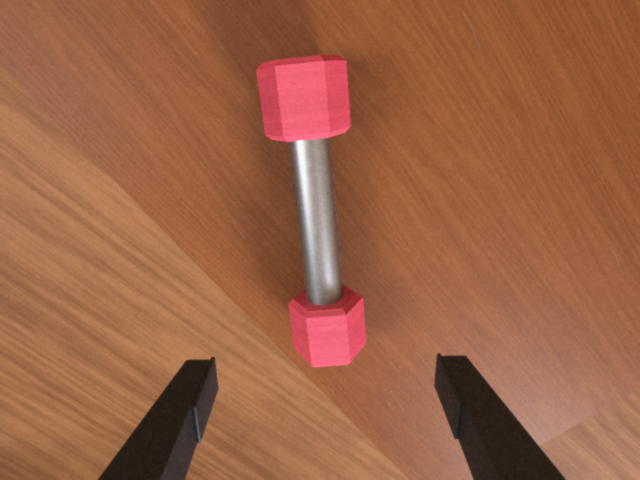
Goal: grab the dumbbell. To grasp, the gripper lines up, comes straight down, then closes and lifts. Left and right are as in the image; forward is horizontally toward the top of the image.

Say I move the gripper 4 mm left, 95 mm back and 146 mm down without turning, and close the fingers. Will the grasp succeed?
No.
